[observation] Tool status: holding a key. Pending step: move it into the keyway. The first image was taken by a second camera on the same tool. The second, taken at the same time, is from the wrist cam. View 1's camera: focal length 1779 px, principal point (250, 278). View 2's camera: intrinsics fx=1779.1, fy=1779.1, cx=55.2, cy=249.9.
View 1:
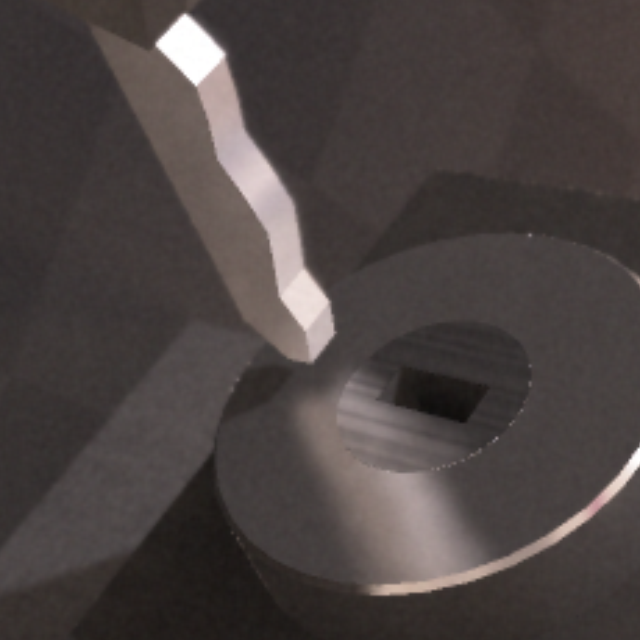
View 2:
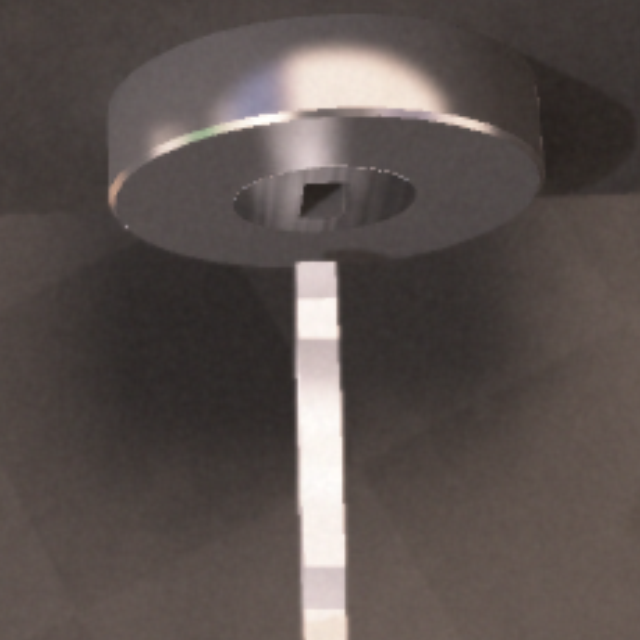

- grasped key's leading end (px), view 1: (311, 346)
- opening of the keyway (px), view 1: (432, 394)
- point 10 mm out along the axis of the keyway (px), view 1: (378, 277)
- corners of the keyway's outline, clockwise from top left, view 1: (401, 366), (490, 387), (465, 424), (376, 400)
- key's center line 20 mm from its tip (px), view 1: (185, 97)
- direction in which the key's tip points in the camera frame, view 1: [0.38, 0.74, 0.56]
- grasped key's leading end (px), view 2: (315, 265)
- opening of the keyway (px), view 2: (324, 200)
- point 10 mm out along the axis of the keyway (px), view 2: (332, 340)
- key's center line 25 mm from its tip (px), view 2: (323, 613)
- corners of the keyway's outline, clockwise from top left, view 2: (304, 183), (350, 181), (342, 216), (299, 218)
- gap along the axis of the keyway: 1.7 mm
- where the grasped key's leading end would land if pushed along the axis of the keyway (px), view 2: (314, 244)
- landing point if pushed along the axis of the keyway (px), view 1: (321, 364)
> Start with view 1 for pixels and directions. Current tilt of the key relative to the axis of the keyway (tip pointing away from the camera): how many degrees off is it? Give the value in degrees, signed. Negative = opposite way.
-3
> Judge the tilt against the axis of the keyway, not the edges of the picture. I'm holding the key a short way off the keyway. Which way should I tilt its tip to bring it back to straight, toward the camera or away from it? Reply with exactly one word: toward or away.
away
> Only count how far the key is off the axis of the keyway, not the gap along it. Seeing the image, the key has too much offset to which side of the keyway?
The left
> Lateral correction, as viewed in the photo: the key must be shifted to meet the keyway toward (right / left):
Right
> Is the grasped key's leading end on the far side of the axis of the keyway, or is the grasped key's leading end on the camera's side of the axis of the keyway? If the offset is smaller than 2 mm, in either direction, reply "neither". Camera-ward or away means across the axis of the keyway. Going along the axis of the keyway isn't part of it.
far side
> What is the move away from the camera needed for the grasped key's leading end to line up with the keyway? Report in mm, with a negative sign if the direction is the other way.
-7.2
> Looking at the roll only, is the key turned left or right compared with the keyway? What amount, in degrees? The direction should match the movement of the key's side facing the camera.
right, 1°
